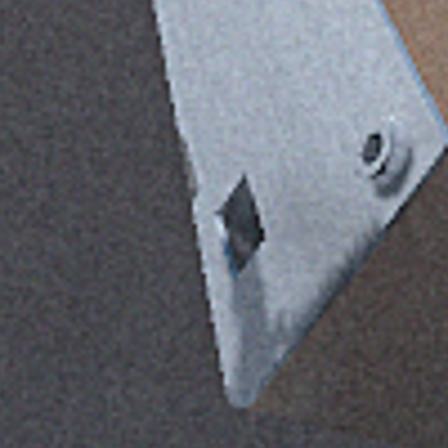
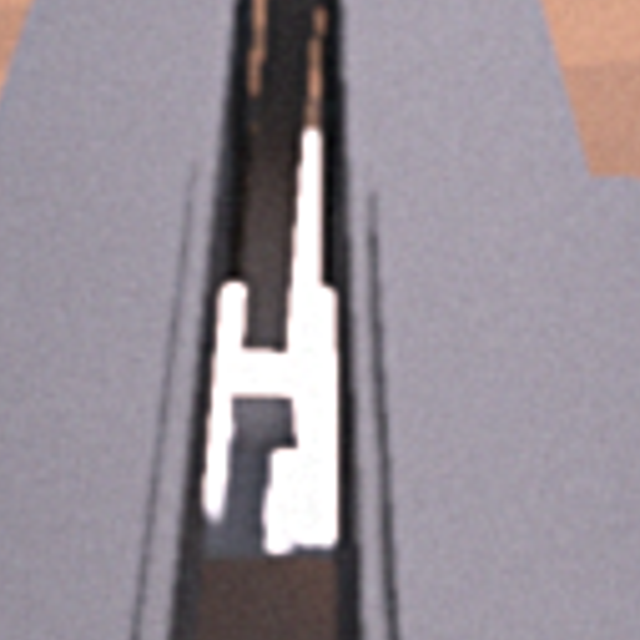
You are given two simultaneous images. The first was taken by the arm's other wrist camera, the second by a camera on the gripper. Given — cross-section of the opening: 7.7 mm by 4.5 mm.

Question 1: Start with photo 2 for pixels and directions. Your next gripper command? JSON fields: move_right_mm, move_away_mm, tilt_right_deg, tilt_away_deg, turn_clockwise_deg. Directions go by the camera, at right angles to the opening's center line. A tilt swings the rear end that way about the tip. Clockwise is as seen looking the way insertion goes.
{"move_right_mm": 0.2, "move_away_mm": -4.2, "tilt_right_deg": -2, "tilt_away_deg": 3, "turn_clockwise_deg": -4}
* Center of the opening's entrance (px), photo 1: (239, 226)
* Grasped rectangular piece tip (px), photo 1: (179, 179)
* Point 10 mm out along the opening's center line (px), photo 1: (138, 195)
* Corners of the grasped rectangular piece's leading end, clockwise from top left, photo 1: (184, 136), (200, 192), (174, 223), (160, 166)
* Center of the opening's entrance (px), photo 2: (263, 421)
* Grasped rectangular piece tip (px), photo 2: (264, 329)
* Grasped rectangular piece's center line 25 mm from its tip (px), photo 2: (288, 23)
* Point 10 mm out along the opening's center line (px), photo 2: (268, 297)
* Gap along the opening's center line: 5 mm
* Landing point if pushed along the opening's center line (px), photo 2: (262, 392)
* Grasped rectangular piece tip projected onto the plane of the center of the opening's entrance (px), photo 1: (230, 195)
